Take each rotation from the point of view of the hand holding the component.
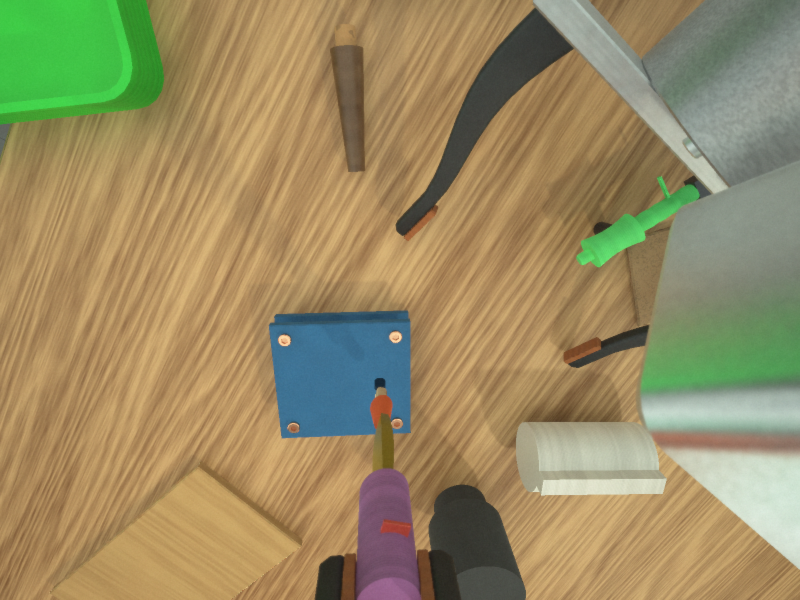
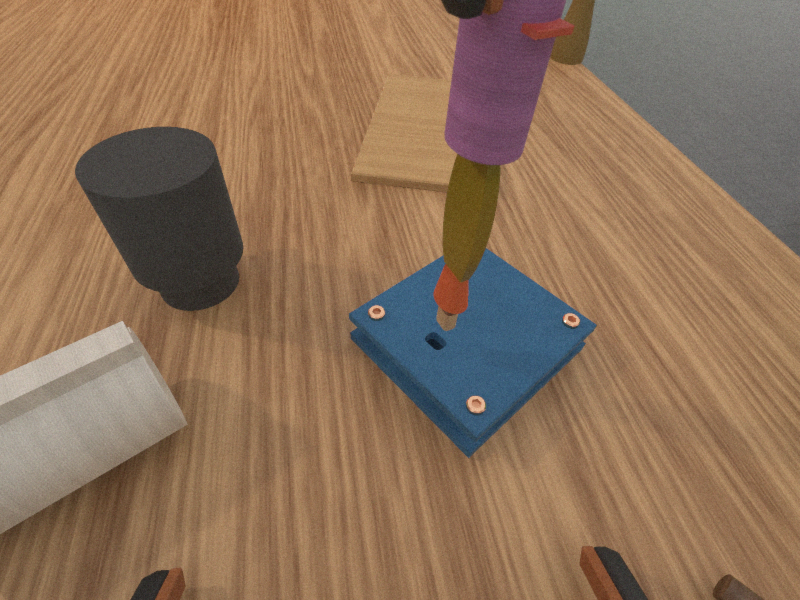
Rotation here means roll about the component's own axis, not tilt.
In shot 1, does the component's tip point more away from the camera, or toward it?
away

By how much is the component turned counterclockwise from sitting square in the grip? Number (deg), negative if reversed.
-15.6

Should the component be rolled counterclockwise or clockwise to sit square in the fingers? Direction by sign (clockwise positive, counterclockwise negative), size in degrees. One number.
-15.6
